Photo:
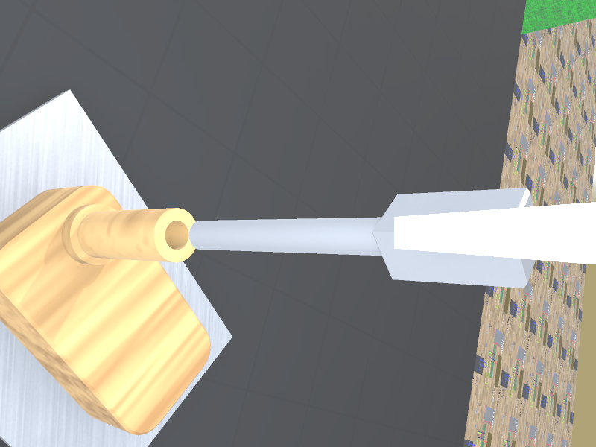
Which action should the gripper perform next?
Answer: It's lined up and straight, so guide it straight in.
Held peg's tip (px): (200, 235)
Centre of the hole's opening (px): (177, 235)
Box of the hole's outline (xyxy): [164, 220, 188, 249]
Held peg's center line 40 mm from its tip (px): (351, 236)
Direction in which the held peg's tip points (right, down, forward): [-0.77, 0.01, 0.64]
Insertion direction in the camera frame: [-0.77, 0.01, 0.64]
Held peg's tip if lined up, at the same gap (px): (200, 235)
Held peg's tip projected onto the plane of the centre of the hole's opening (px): (176, 234)
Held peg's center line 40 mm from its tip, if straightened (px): (352, 236)
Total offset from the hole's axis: 0.1 mm
